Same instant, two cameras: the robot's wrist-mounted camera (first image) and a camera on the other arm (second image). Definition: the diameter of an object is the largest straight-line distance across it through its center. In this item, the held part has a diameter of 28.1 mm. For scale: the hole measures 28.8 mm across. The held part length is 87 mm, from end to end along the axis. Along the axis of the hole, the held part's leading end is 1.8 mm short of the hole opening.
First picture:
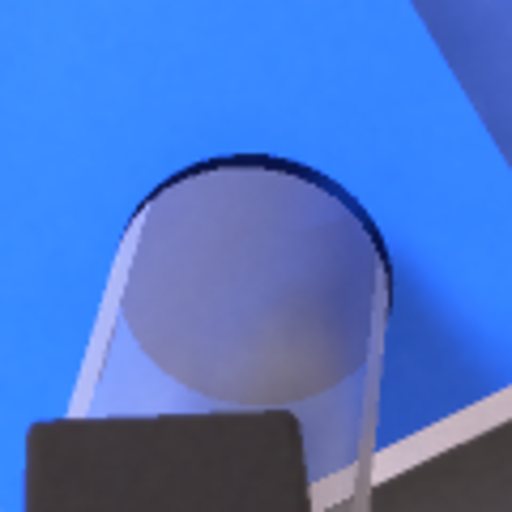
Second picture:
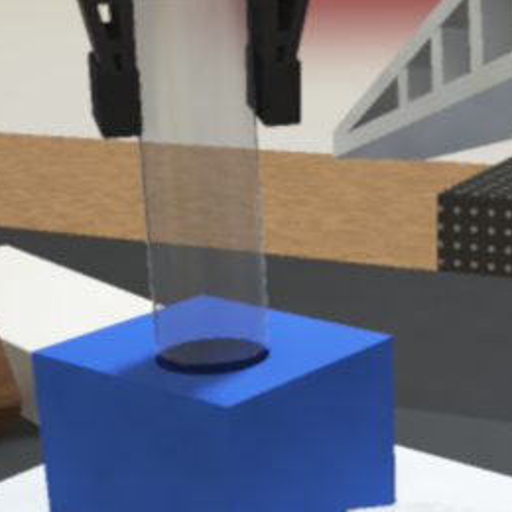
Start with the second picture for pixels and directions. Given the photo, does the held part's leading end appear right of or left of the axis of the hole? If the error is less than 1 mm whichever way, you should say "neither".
neither
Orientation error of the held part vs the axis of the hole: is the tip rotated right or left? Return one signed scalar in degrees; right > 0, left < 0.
0
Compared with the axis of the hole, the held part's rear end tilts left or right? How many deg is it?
0 degrees
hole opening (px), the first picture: (253, 286)
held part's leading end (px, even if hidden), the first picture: (250, 293)
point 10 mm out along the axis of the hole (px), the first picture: (243, 338)
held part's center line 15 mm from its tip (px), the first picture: (234, 373)
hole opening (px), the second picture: (212, 355)
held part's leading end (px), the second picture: (213, 348)
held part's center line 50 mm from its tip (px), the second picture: (199, 150)
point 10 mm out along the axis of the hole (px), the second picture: (210, 317)
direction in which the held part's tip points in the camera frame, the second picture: [0.02, 0.95, 0.31]
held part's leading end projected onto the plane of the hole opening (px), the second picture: (213, 355)
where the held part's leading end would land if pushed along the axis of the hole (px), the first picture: (251, 284)
